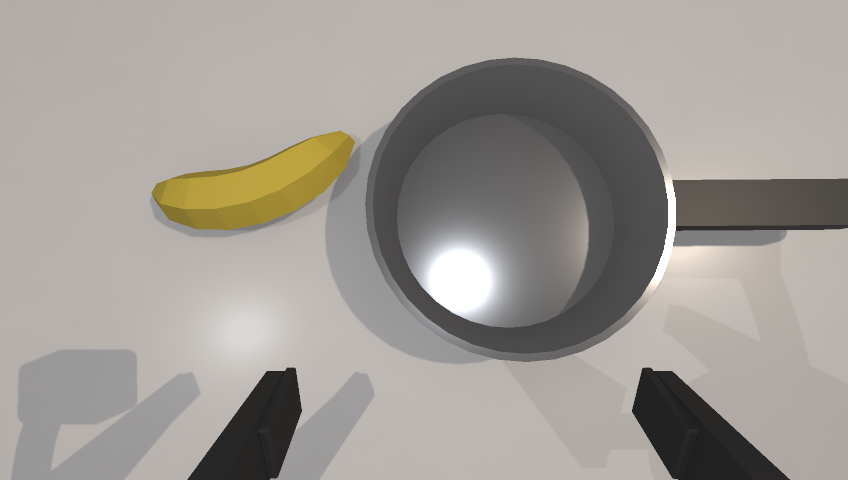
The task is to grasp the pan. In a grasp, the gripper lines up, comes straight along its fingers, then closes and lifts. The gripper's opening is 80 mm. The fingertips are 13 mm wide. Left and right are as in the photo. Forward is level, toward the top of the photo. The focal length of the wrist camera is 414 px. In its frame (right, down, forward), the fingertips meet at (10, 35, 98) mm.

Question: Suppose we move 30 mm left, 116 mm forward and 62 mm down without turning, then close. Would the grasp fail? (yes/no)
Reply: yes

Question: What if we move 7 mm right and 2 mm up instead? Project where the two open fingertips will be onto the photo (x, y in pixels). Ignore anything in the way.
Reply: (325, 388) and (668, 388)

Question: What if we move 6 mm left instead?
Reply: (275, 388) and (611, 389)

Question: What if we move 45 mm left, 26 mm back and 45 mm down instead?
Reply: (205, 437) and (441, 437)

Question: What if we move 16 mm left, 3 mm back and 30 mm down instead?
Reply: (276, 377) and (534, 378)

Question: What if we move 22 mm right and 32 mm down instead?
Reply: (400, 366) and (654, 366)

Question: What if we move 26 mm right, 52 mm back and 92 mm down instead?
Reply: (417, 464) and (598, 465)

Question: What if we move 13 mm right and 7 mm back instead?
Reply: (355, 418) and (694, 419)
